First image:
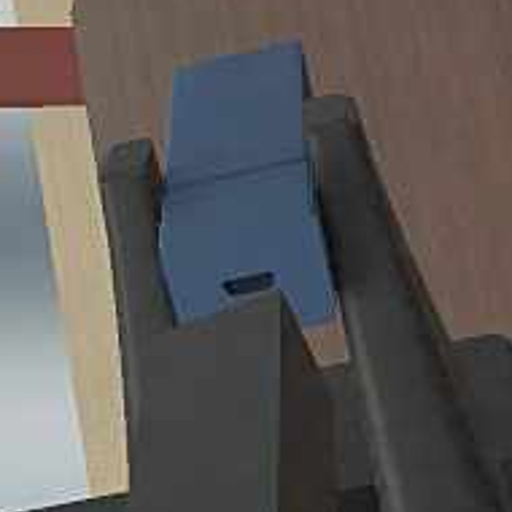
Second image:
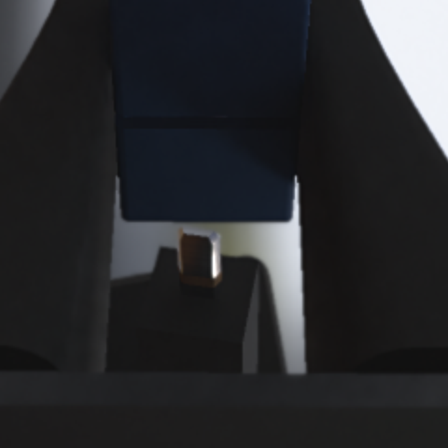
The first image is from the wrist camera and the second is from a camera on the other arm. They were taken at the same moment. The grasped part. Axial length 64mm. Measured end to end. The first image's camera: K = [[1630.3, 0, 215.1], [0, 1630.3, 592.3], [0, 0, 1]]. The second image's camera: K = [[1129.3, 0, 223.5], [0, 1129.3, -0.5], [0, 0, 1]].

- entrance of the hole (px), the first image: (249, 284)
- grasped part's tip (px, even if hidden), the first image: (245, 307)
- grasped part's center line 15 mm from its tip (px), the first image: (240, 407)
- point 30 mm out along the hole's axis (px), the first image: (251, 480)
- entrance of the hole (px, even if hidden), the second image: (207, 173)
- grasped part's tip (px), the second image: (197, 231)
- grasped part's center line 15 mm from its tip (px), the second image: (200, 324)
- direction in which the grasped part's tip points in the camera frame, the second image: [-0.01, -0.77, -0.63]
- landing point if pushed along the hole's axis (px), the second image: (197, 127)
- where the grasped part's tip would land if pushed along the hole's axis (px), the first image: (245, 227)
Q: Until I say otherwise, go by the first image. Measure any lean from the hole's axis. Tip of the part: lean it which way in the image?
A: Left
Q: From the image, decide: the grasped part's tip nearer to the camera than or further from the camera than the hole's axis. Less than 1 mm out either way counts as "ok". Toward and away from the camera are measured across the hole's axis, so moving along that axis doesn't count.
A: nearer
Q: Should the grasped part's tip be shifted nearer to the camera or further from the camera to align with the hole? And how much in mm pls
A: 6 mm further
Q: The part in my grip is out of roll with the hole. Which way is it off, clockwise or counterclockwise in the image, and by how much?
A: Counterclockwise, by 10°.
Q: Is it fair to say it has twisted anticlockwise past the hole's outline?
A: Yes
